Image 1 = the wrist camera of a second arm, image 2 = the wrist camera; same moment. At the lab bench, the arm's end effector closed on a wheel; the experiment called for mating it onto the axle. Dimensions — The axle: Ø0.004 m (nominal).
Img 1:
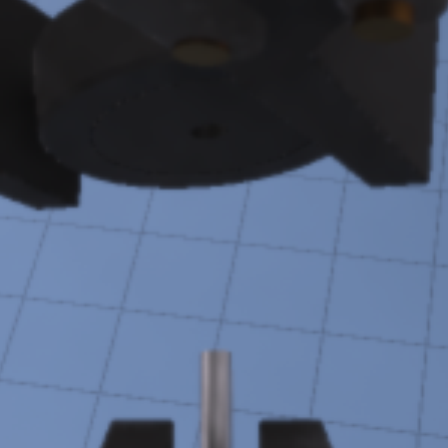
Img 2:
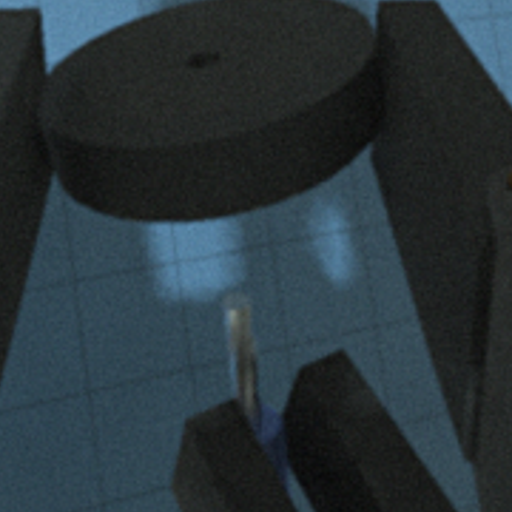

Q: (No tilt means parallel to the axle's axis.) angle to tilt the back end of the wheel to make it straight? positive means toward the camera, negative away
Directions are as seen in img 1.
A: +3°
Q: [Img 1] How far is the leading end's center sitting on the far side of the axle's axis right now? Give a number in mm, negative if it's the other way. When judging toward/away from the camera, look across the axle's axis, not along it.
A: -2.1
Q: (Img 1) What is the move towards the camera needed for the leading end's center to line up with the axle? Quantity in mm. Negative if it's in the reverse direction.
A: -2.1
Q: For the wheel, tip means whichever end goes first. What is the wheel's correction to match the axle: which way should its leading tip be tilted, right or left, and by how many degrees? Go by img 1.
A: Left, 5 degrees
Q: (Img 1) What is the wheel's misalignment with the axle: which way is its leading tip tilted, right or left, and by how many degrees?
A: Right, 5 degrees
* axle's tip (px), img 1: [216, 352]
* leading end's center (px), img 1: [209, 131]
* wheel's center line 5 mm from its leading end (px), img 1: [205, 93]
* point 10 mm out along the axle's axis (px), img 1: [216, 274]
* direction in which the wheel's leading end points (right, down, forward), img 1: [0.09, 0.99, -0.14]
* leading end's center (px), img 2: [219, 132]
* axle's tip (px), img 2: [237, 301]
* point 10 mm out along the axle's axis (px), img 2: [230, 240]
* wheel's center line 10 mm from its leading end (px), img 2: [203, 61]
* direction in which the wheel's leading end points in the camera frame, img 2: [0.20, 0.90, 0.39]
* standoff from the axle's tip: 27.8 mm
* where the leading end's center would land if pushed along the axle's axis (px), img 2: [238, 311]
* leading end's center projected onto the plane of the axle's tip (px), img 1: [209, 350]
